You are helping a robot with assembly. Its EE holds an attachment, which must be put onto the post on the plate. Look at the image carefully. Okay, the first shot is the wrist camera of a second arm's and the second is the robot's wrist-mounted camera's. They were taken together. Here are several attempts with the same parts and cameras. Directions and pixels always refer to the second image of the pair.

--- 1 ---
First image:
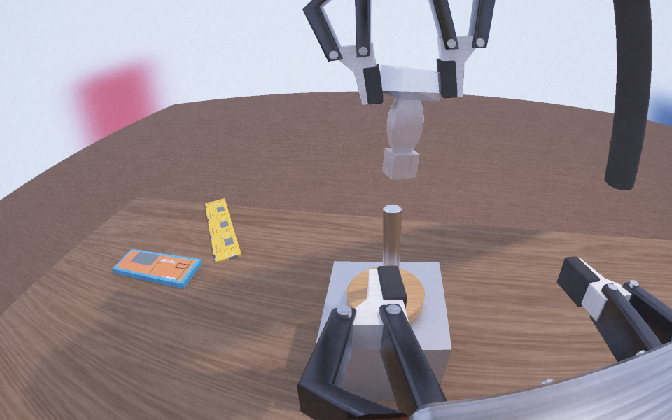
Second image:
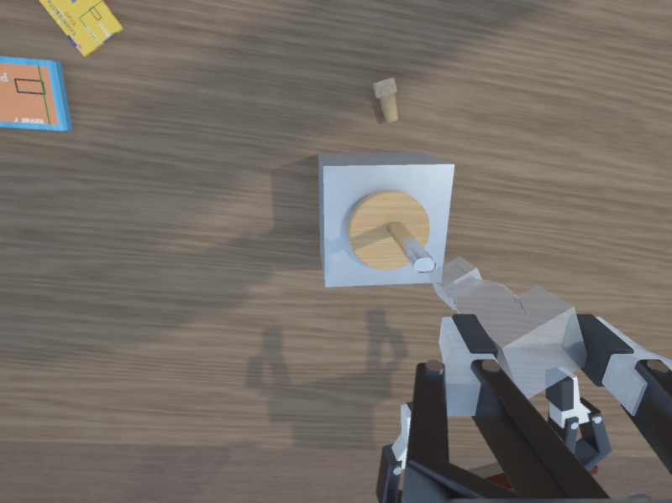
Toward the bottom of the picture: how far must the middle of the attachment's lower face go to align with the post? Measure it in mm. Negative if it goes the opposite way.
4

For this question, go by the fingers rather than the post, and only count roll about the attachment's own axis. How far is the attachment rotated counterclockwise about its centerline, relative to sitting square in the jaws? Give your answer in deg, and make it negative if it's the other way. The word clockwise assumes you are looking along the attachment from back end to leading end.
27.6

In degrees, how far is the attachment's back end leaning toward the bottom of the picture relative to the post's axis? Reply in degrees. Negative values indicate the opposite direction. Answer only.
-1.6

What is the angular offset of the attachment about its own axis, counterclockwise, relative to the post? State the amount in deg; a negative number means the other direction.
27.3

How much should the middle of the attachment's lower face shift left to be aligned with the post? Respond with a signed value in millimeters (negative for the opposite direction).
4

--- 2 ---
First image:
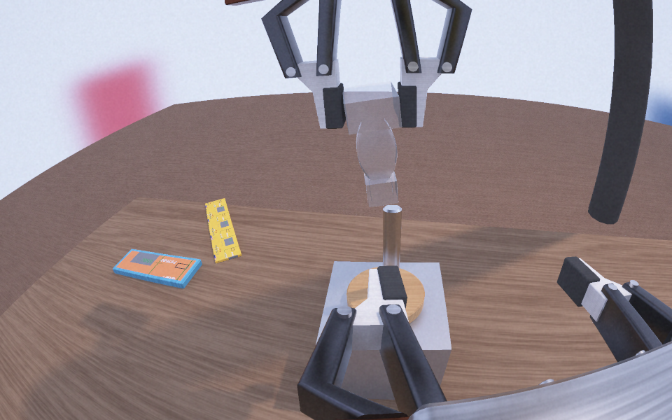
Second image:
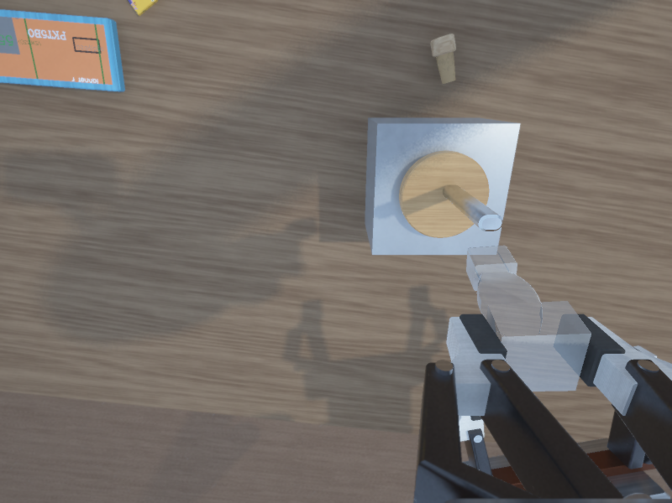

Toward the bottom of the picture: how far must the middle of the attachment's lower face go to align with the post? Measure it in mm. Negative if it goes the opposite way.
-12

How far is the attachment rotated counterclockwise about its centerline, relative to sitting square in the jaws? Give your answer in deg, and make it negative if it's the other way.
7.4

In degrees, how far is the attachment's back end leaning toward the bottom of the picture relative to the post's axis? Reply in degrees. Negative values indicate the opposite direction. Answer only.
7.8

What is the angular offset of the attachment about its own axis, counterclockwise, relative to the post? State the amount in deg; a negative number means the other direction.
7.1

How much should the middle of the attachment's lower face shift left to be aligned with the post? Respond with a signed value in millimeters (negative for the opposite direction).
-6
